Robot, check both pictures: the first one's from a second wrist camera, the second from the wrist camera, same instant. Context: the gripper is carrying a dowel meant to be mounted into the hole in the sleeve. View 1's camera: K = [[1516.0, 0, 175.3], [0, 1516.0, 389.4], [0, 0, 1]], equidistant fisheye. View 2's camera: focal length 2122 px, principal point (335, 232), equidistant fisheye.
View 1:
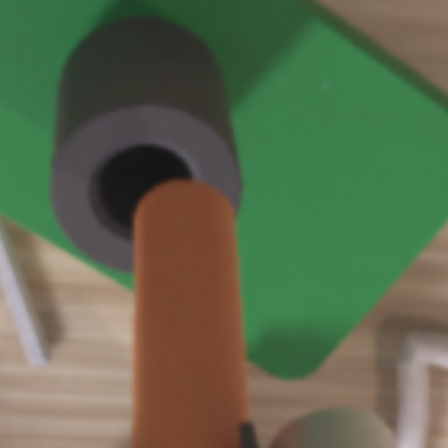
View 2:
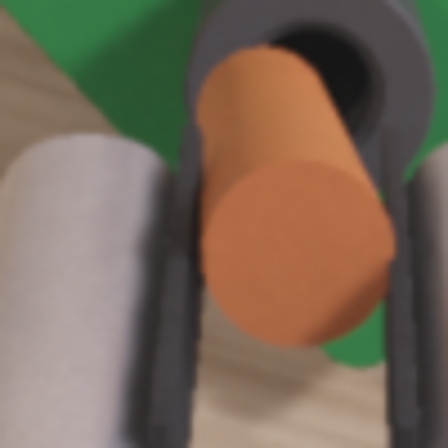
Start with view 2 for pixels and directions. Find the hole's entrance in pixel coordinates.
(309, 94)
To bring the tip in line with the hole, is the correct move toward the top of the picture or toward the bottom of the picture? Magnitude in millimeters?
down, 0.5 mm
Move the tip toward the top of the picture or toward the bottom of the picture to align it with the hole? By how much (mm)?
down, 0.5 mm
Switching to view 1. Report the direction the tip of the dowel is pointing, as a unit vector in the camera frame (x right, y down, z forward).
[-0.01, -0.64, 0.77]
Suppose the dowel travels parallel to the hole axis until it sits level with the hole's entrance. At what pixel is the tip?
(181, 188)
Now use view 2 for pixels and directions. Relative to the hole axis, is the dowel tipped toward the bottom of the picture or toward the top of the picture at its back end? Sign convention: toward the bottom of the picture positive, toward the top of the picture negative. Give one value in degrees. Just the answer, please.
-6
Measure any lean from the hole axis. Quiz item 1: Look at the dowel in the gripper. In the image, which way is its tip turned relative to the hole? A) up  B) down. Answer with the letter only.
B
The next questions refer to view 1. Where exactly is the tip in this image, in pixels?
(184, 222)
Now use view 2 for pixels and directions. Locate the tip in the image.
(262, 112)
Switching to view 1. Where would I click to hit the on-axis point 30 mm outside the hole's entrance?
(152, 315)
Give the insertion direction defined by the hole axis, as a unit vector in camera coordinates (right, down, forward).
[-0.04, -0.55, 0.83]
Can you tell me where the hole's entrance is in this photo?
(146, 192)
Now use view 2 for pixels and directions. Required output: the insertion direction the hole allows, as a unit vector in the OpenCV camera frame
[-0.02, -0.30, 0.95]
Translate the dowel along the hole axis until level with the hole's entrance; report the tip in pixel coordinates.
(264, 88)
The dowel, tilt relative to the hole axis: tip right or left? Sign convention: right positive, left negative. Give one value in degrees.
-3
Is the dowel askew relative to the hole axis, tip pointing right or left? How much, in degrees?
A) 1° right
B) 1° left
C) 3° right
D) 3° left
D
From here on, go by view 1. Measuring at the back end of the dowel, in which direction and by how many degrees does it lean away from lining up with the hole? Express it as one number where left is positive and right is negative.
+2°
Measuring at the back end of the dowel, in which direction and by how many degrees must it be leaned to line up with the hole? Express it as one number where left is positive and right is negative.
-2°
